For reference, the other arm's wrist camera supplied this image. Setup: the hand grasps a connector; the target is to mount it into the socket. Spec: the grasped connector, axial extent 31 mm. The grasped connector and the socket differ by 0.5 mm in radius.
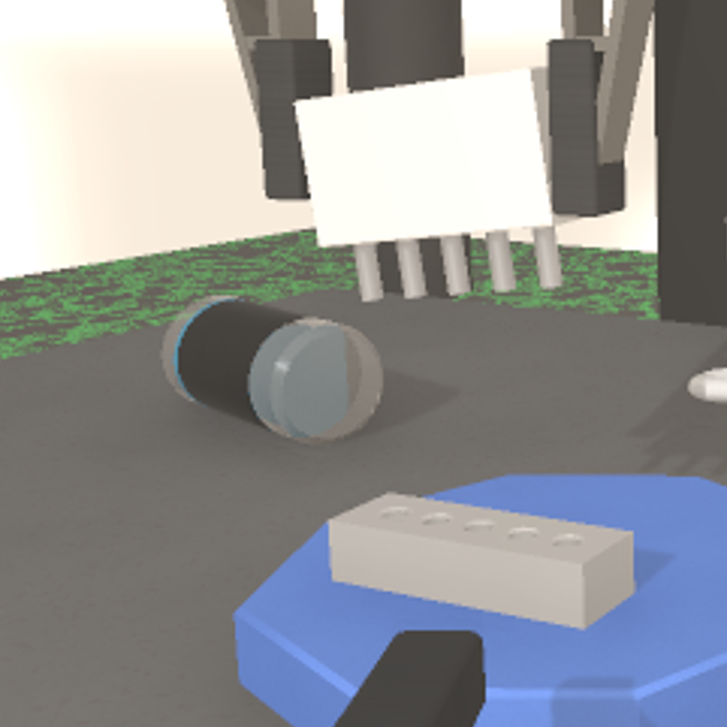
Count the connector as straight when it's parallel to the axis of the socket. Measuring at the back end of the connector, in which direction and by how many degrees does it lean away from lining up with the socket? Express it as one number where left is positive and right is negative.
+6.1°
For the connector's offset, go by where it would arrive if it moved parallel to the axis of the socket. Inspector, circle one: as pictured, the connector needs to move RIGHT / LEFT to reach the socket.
Right
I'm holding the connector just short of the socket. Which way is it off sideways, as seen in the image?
Left.
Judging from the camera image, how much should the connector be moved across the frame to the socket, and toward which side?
1 mm toward the right
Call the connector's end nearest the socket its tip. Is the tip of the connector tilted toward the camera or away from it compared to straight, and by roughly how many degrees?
Toward the camera, 4.2°
